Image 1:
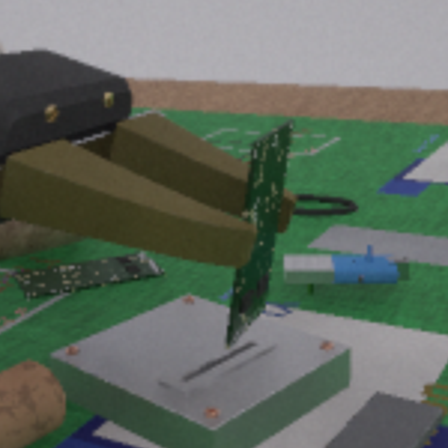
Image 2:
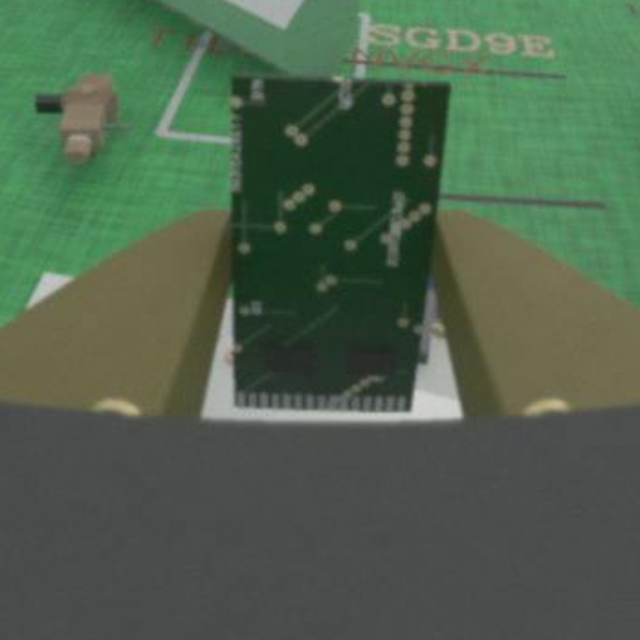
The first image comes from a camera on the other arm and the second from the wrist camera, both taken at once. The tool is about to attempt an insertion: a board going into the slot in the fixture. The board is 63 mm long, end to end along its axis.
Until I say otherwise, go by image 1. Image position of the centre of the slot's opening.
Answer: (218, 360)
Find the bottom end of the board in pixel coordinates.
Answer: (245, 327)
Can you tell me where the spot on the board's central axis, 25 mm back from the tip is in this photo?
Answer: (256, 254)
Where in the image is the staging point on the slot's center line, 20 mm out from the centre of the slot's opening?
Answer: (217, 301)
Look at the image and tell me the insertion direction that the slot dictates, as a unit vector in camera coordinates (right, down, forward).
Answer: [0.04, 0.94, 0.35]
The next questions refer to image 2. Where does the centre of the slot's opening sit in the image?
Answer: (355, 468)
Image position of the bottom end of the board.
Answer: (322, 409)
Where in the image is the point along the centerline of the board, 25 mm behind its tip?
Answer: (329, 298)
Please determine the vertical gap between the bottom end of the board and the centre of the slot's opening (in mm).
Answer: 9
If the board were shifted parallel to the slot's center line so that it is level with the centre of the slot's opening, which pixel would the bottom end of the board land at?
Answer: (321, 438)
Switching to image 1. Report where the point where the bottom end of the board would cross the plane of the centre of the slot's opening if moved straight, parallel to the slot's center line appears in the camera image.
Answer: (246, 355)
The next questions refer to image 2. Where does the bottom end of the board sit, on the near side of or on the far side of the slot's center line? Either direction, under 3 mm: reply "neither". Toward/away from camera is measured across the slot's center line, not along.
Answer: far side
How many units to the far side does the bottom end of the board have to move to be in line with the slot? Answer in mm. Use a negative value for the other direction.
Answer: -6
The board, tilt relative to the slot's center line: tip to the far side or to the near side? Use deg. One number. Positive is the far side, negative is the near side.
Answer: -9
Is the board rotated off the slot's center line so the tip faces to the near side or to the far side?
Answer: near side
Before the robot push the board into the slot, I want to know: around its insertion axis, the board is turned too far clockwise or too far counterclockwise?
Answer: Too far counterclockwise
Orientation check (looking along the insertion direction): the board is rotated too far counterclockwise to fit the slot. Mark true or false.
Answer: True
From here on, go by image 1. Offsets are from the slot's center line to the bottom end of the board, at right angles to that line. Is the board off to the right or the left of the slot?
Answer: It's off to the right.
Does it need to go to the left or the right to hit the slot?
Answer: left
